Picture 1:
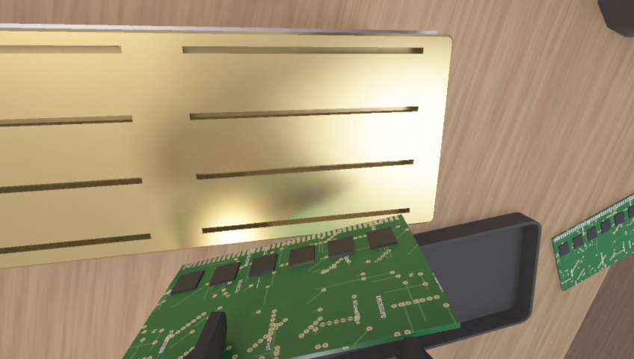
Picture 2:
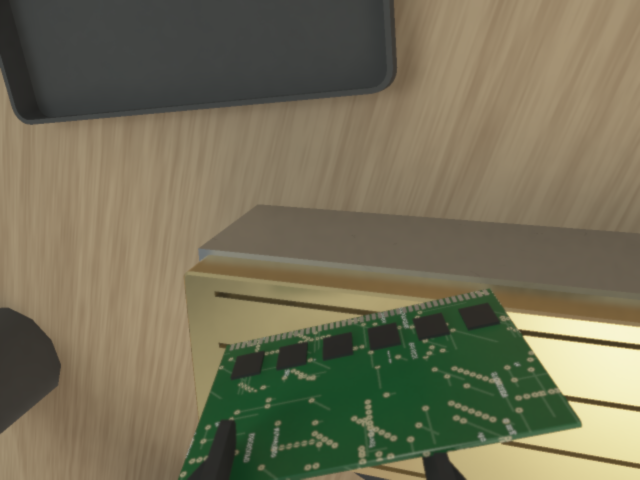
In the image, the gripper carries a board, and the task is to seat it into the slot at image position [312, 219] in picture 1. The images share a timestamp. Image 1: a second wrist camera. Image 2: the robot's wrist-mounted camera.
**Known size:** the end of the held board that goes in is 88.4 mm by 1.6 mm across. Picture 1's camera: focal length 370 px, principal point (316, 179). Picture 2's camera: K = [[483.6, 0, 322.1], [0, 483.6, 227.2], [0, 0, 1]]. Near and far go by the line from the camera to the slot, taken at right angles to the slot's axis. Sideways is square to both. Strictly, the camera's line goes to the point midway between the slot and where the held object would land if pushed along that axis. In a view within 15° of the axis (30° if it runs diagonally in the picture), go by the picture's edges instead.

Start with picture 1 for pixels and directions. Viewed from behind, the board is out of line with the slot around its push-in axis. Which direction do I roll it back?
Clockwise
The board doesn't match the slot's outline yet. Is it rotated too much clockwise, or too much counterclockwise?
It's rotated too much counterclockwise.
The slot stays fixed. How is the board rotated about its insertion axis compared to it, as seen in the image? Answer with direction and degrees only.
counterclockwise 14 degrees
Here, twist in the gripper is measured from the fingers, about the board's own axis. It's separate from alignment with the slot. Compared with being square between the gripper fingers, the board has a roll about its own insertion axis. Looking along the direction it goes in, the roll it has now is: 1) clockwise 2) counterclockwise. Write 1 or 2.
2
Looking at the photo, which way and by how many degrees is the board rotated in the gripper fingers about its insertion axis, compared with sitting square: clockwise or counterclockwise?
counterclockwise, 14°
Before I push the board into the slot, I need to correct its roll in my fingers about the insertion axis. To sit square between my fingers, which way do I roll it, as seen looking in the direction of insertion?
Clockwise
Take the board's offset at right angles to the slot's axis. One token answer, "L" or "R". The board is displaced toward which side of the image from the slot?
L
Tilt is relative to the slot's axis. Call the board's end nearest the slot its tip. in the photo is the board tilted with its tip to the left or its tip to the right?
right
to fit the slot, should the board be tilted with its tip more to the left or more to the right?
left
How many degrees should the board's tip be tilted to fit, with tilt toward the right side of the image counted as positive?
-13°
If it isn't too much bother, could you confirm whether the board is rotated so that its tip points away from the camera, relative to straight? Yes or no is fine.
Yes
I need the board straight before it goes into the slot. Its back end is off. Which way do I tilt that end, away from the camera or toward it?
Away from the camera.
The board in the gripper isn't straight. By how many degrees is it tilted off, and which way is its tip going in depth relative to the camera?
5°, tip away from the camera
